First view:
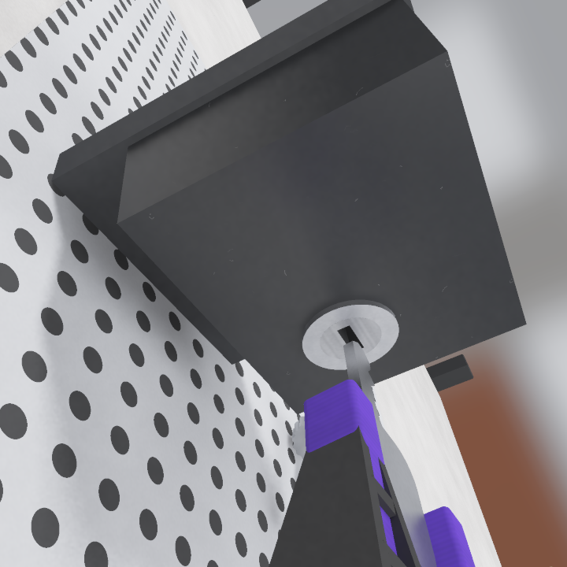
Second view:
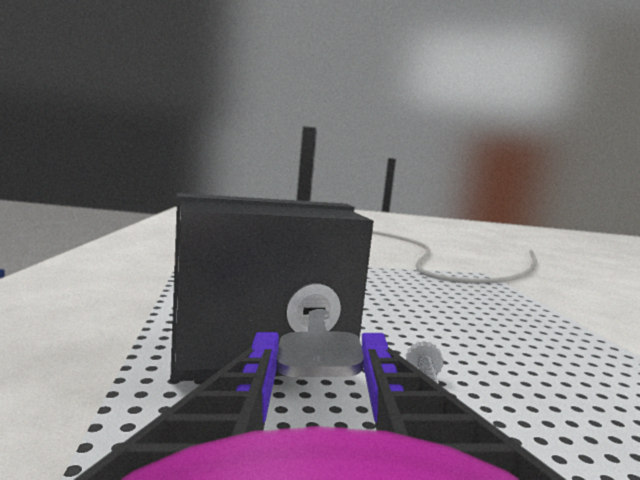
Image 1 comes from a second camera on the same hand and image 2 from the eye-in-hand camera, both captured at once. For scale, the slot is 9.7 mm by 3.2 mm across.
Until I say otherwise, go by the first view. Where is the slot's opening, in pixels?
(350, 339)
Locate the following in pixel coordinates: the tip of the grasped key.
(356, 348)
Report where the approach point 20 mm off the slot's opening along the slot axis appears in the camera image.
(370, 409)
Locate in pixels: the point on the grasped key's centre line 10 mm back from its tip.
(361, 375)
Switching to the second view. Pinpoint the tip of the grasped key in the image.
(319, 312)
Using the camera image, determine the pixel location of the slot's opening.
(314, 310)
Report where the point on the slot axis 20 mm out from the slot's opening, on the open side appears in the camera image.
(328, 329)
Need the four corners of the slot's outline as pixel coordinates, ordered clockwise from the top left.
(303, 307), (325, 307), (324, 314), (302, 314)
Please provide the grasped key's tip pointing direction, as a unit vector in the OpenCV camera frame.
[0.00, -0.19, 0.98]
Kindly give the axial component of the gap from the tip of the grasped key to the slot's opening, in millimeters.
1.7
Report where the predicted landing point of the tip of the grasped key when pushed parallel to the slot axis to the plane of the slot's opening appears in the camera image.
(318, 310)
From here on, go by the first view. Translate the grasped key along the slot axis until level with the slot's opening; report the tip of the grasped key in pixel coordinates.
(354, 343)
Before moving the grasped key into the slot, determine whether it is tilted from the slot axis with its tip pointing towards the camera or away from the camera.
Away
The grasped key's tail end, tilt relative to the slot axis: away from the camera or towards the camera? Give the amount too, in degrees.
16.2° towards
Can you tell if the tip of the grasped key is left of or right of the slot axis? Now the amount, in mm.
0.6 mm right
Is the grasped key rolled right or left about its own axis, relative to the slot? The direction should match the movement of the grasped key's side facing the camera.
Left
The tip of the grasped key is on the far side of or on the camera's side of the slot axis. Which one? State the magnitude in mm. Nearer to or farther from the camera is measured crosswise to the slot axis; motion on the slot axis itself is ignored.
2.0 mm to the far side
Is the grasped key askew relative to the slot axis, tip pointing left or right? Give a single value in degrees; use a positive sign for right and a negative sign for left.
+3.0
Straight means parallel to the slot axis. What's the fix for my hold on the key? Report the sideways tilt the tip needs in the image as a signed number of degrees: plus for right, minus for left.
-3.0°
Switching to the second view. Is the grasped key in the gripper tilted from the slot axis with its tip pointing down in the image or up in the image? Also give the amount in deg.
1.9° down
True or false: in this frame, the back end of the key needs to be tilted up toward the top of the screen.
False
